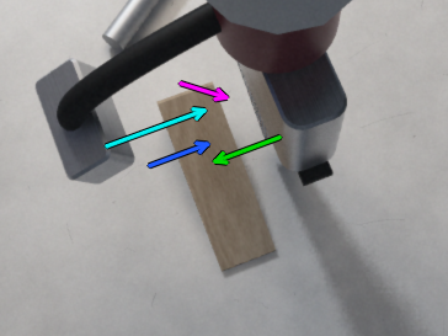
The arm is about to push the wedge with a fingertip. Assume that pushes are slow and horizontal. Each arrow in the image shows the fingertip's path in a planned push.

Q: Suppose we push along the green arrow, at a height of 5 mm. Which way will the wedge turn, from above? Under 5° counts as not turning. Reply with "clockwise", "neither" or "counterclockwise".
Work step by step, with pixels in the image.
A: The push goes from [279, 137] to [215, 161].
In the image, it goes mostly left.
The center of mass is at [209, 158]. Projected to the push's height, it's at [210, 162].
The push's line passes through the center of mass.
Pushing left, through the center of mass, slides it with almost no turn.
Answer: neither
